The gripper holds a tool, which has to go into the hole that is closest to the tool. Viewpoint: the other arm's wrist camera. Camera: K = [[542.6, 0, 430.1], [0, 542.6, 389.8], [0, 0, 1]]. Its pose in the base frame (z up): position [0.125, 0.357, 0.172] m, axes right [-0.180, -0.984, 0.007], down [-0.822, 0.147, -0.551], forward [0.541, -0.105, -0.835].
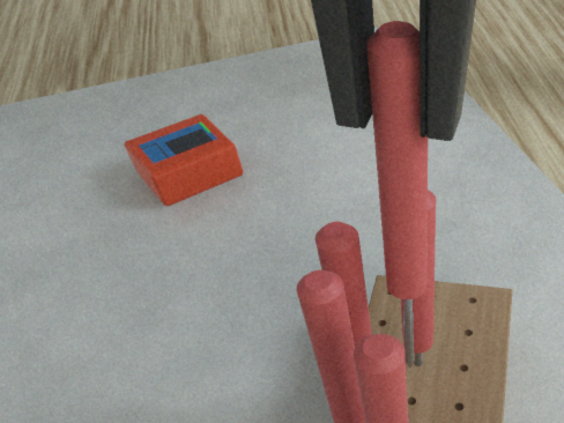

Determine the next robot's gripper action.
It's lined up and straight, so guide it straight in.
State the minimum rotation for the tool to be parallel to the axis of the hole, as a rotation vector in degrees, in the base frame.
[0, 0, 0]
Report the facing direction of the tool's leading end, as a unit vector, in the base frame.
[0.00, 0.00, -1.00]
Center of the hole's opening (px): [411, 401]
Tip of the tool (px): [410, 367]
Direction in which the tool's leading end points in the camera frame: [-0.01, 0.55, 0.84]
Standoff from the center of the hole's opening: 18.4 mm
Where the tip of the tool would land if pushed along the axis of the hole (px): [411, 401]
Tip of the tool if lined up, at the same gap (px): [410, 367]
